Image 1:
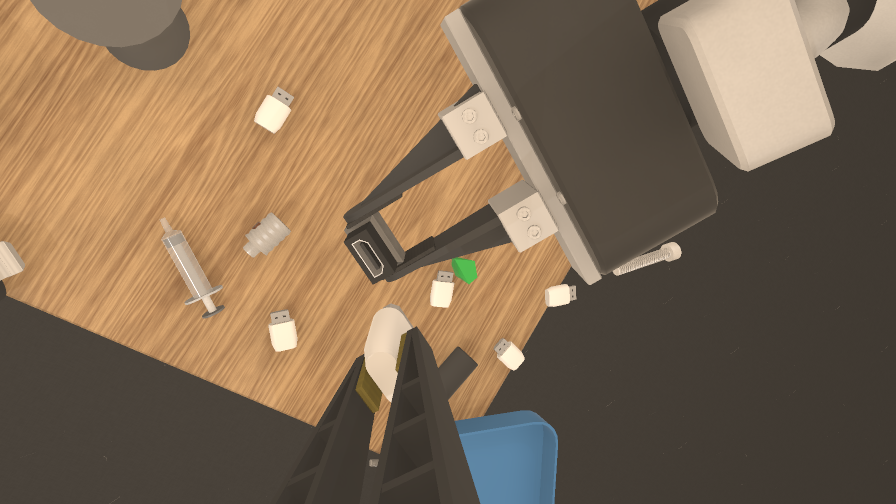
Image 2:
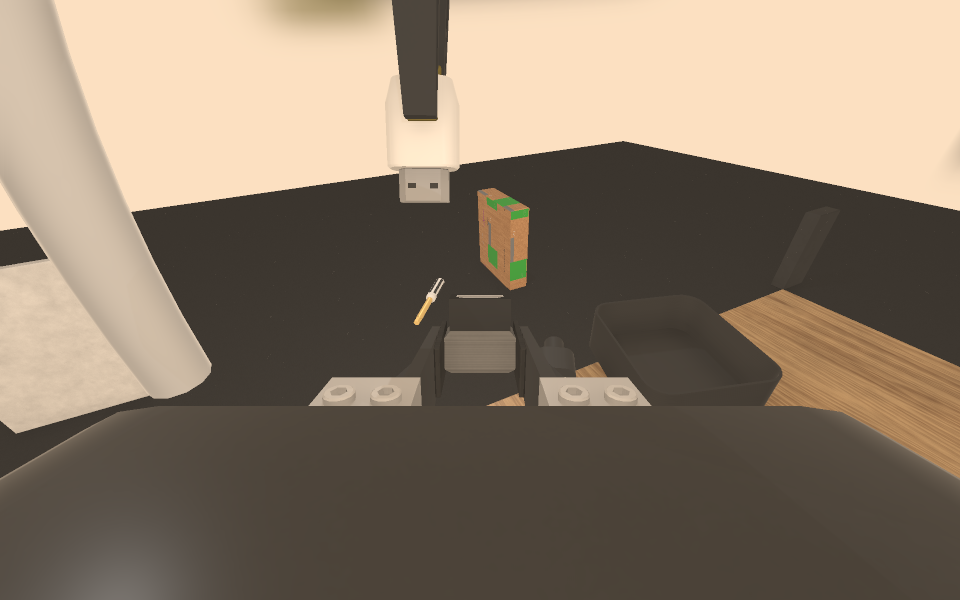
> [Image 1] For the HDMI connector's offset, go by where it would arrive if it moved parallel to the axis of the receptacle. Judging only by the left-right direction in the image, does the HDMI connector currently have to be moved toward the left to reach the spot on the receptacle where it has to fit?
Yes
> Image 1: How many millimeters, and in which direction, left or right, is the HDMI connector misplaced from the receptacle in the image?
16.0 mm, right
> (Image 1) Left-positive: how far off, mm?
-16.0 mm
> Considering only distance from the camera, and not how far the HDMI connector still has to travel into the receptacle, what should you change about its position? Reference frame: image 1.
Move it closer to the camera
